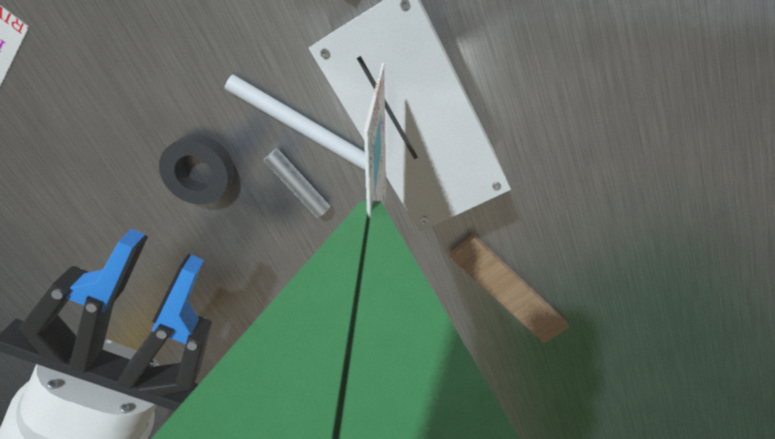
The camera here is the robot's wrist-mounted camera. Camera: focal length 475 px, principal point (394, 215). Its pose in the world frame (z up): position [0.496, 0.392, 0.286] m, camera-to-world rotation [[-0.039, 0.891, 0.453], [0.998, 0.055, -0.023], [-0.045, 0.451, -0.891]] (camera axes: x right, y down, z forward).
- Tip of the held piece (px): (384, 128)
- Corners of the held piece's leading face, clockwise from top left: (382, 66), (384, 66), (386, 183), (384, 183)
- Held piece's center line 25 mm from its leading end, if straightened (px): (379, 147)
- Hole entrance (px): (388, 110)
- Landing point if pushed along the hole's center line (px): (387, 112)
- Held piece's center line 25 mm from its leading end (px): (381, 148)
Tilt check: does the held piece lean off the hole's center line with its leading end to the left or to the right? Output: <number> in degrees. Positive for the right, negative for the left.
-1.0
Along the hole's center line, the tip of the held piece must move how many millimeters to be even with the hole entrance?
Can't tell exactly from nearly end-on: probably 19 to 43 mm. A look from the side would help.
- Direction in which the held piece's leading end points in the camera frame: [0.03, -0.47, 0.88]
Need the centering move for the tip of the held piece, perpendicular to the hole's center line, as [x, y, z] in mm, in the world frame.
[-1.1, 0.4, 0.0]
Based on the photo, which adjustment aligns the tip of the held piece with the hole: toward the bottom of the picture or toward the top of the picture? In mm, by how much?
1 mm up
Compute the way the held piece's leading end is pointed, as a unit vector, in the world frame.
[-0.02, -0.02, -1.00]
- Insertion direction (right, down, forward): [0.05, -0.45, 0.89]
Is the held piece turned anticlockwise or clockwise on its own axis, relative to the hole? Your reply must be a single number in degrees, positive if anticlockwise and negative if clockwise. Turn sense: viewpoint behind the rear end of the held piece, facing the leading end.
-29.1
